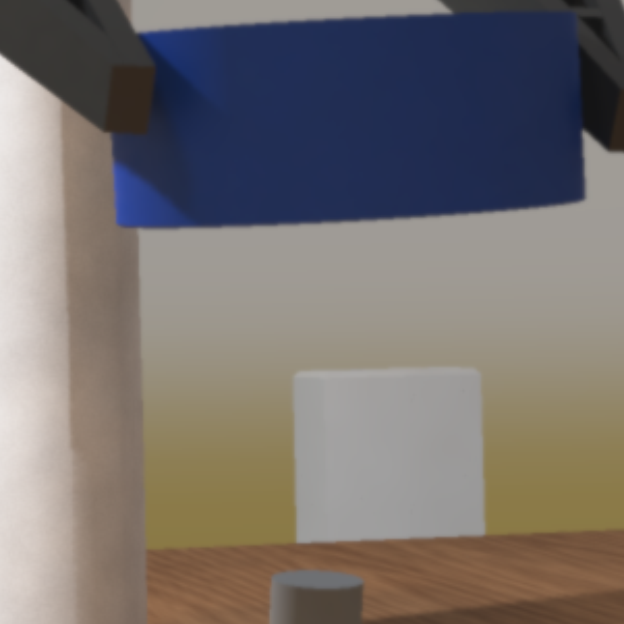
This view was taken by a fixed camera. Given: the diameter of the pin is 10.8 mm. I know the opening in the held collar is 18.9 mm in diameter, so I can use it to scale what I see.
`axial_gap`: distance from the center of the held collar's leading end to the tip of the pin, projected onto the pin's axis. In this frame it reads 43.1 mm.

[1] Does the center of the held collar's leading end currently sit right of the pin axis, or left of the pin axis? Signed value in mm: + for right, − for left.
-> 1.9
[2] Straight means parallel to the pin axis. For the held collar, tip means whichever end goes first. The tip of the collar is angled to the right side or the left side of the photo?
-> It is angled to the right side.
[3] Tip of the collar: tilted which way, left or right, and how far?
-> 6° to the right
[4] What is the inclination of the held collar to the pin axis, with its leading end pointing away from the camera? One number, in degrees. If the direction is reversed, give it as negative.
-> -1
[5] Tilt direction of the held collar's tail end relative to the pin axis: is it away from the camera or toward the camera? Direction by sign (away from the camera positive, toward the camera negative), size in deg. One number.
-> 1
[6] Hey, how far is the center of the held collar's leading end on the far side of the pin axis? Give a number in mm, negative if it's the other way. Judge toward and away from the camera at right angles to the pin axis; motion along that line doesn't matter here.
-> -2.0
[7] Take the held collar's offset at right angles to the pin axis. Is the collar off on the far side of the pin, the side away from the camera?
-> No
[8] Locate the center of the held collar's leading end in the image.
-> x=352, y=212
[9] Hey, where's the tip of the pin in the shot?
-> x=317, y=579
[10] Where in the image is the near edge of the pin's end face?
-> x=317, y=588
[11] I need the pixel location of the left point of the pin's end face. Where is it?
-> x=271, y=577
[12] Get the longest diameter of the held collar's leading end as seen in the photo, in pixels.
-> 468 px
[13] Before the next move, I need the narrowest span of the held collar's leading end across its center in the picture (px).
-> 17 px
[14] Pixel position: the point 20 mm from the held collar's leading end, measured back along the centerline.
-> x=342, y=38
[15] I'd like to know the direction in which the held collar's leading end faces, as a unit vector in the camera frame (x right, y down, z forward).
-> [0.05, 1.00, 0.05]
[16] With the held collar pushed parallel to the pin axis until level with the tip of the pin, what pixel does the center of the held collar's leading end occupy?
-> x=334, y=583
